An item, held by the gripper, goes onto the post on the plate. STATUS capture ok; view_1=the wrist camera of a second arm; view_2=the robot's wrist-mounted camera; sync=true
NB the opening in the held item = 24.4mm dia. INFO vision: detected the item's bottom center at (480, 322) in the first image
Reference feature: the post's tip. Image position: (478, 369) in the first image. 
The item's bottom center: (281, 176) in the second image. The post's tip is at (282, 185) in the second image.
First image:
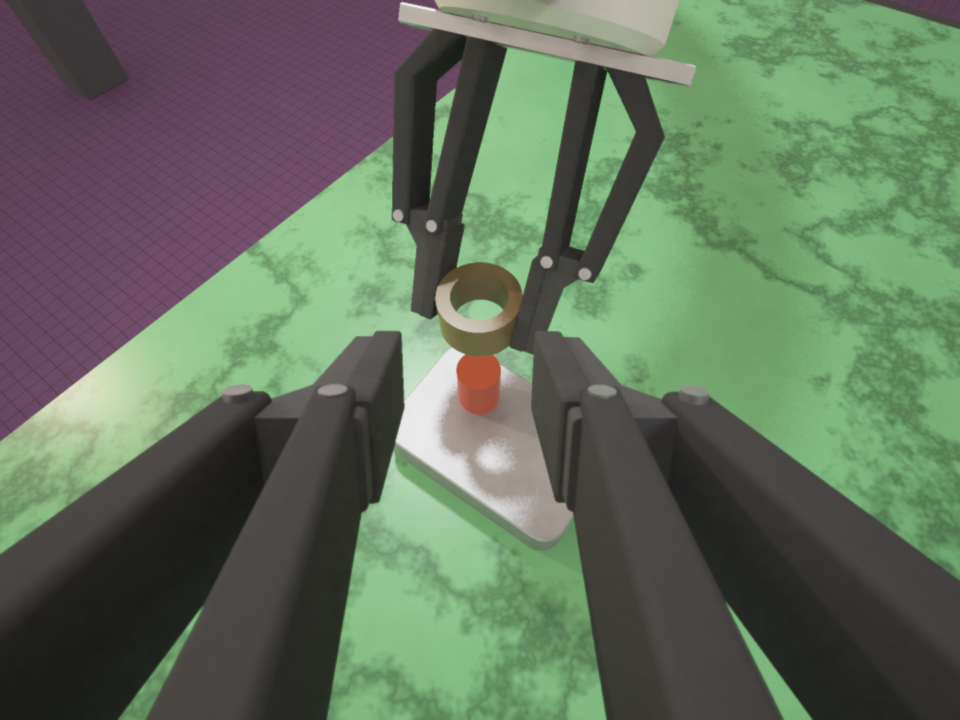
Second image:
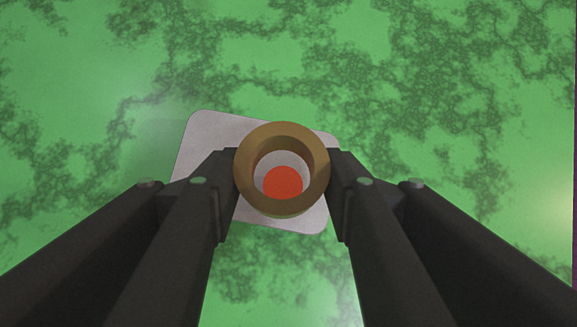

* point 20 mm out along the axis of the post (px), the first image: (477, 348)
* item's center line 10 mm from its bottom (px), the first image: (479, 309)
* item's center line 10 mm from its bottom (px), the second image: (281, 171)
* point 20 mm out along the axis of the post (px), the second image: (282, 178)
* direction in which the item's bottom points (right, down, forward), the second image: [-0.02, 0.25, 0.97]
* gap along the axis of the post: 38.7 mm
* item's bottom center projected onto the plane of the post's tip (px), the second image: (282, 189)
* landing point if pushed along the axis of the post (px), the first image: (480, 365)

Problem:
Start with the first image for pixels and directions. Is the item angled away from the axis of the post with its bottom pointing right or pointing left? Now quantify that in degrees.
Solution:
1° right

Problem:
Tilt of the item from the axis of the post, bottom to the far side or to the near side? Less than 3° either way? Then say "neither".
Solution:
neither

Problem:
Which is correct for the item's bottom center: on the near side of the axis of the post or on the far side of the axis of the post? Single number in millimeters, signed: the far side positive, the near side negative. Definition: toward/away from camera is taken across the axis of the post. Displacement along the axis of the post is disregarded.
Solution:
2.3

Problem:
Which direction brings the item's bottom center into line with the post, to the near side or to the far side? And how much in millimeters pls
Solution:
2.3 mm to the near side

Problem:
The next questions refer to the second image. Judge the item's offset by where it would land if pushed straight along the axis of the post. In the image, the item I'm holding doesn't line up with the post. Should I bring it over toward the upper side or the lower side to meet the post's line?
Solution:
upper
